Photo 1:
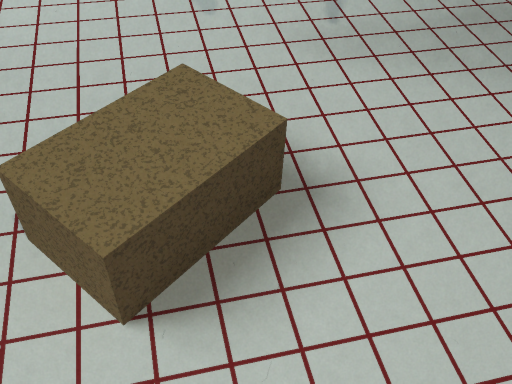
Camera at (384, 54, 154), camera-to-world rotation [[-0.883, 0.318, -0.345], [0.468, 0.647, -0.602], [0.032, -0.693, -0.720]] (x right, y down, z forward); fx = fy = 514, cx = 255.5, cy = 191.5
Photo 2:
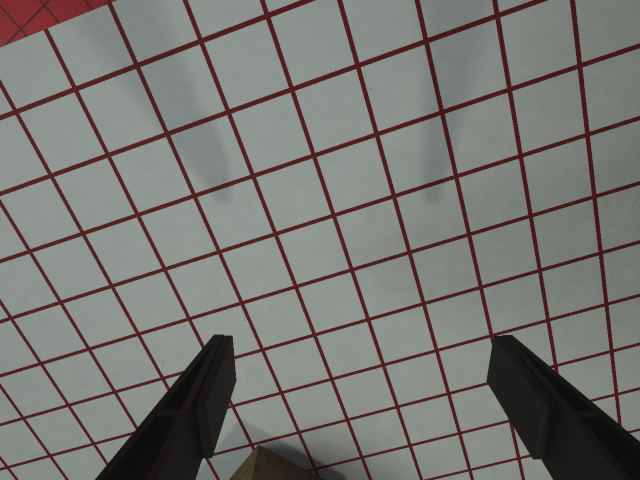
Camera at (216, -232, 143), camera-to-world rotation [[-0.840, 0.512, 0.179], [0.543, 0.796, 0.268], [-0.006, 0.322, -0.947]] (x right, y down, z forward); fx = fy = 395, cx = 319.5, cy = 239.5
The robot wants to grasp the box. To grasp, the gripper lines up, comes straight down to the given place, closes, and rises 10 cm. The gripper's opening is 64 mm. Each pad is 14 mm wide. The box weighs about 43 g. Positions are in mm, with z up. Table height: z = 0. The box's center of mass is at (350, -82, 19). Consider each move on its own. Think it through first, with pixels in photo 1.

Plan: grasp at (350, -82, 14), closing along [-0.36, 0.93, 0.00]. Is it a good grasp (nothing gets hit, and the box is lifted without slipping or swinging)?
Open fingertips: (104, 150) and (218, 232)
Their height above the table: 14 mm
Way in: clear.
The fingers overlap it by 23 mm from their tips.
Width at the pads: 54 mm
Once gripped, the pads press on it head-on.
Weight: about 43 g
Center of mass: (156, 179), 1 mm horizontally from the middle of where it's gripped
The pads can hold that.
Answer: Yes

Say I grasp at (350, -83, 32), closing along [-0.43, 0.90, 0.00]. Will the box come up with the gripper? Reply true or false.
Open fingertips: (88, 116) and (218, 191)
Their height above the table: 32 mm
Way in: clear.
The fingers overlap it by 5 mm from their tips.
Width at the pads: 54 mm
Once gripped, the pads press on it head-on.
Weight: about 43 g
Center of mass: (156, 179), 1 mm horizontally from the middle of where it's gripped
The pads can hold that.
Answer: true

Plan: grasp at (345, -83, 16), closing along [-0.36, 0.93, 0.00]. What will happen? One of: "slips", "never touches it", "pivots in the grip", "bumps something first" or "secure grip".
Open fingertips: (113, 142) and (228, 222)
Their height above the table: 16 mm
Way in: clear.
The fingers overlap it by 21 mm from their tips.
Width at the pads: 54 mm
Once gripped, the pads press on it head-on.
Weight: about 43 g
Center of mass: (156, 179), 5 mm horizontally from the middle of where it's gripped
The pads can hold that.
Answer: secure grip

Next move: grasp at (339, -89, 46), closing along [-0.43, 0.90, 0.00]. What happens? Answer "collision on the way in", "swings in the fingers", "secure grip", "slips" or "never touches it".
Open fingertips: (105, 68) and (241, 138)
Their height above the table: 46 mm
Way in: clear.
Between the pads: nothing. They close 9 mm short of it.
Answer: never touches it
